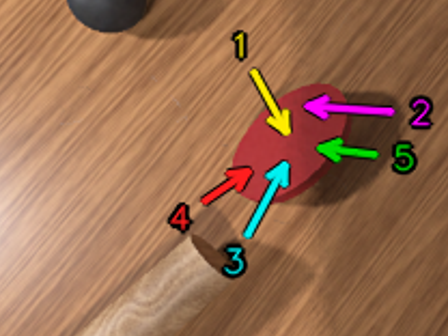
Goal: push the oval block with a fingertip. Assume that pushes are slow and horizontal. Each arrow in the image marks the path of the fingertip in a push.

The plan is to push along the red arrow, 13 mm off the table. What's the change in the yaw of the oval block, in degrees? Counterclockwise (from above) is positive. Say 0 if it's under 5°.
0
